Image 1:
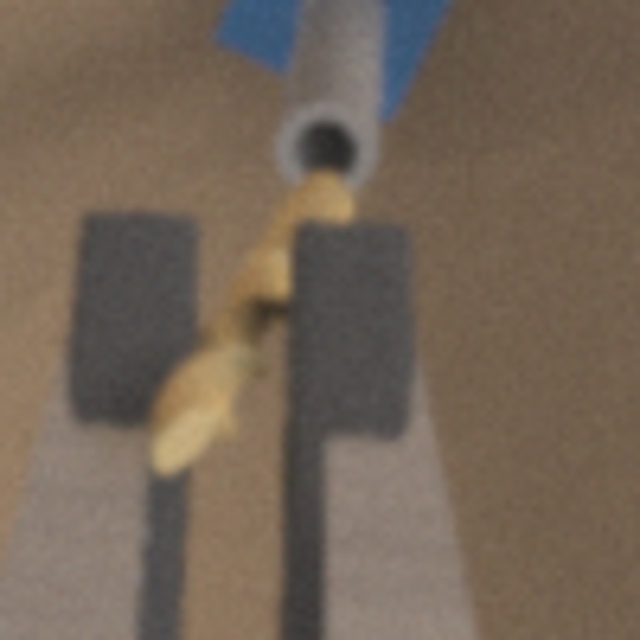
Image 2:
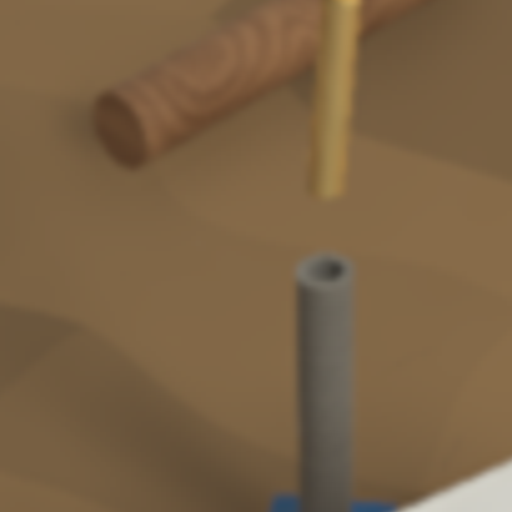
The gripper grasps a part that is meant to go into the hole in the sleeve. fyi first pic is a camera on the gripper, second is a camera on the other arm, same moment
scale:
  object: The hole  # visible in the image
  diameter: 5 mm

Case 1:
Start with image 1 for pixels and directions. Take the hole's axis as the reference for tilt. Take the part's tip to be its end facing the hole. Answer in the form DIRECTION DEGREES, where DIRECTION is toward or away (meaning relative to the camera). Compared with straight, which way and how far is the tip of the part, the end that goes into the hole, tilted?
away 6
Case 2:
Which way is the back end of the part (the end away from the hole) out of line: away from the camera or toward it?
Toward it
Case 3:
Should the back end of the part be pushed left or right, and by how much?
Right, 6°
